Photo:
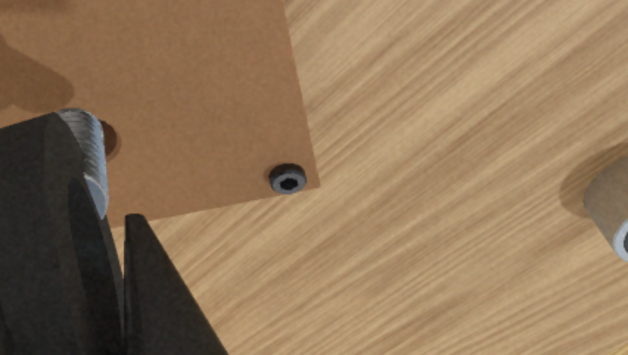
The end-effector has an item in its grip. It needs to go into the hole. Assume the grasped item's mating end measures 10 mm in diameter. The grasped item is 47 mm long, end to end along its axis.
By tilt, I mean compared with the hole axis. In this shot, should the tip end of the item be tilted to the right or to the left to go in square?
It should be tilted to the right.
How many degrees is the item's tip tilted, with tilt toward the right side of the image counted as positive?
-2°
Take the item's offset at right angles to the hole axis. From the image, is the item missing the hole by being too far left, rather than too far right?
Yes
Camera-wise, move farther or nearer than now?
Farther
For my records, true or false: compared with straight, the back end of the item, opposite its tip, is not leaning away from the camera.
True
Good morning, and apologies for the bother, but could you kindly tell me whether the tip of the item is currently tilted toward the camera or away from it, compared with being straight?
Away
